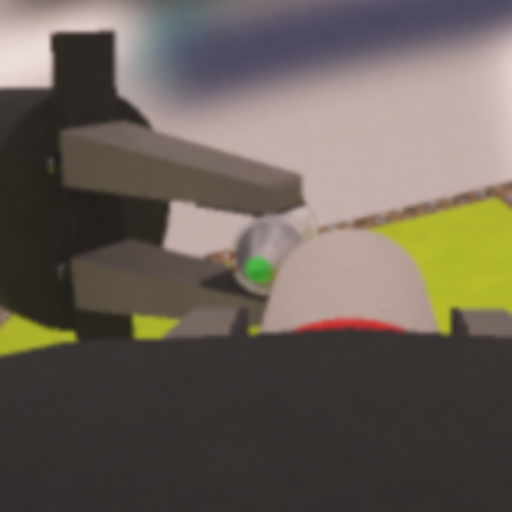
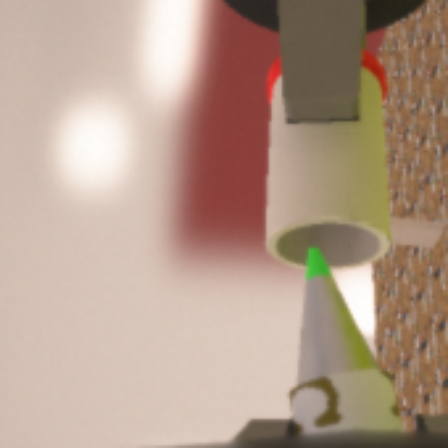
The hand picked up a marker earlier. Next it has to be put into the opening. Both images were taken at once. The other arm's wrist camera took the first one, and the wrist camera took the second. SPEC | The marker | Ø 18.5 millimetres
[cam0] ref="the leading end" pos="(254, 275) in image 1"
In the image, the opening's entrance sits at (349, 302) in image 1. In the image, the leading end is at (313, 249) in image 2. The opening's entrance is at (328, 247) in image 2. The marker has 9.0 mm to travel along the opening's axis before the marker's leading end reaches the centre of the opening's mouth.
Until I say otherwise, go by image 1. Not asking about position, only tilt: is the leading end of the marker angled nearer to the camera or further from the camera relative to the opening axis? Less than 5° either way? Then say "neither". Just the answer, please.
nearer
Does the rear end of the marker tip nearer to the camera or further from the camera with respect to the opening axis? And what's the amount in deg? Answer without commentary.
10° further
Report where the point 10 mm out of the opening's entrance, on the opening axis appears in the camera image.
(349, 283)
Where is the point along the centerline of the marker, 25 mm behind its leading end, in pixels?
(267, 257)
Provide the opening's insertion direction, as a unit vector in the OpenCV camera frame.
[0.00, 0.21, -0.98]
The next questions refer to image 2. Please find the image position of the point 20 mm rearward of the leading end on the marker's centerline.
(332, 348)
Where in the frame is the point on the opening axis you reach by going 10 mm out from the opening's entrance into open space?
(329, 288)
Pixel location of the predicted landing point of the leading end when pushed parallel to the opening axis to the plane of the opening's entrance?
(313, 208)
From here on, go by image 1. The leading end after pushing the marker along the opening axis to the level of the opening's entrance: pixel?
(248, 291)
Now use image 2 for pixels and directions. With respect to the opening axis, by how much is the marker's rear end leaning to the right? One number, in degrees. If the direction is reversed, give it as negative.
+10
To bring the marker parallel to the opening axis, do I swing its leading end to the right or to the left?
right
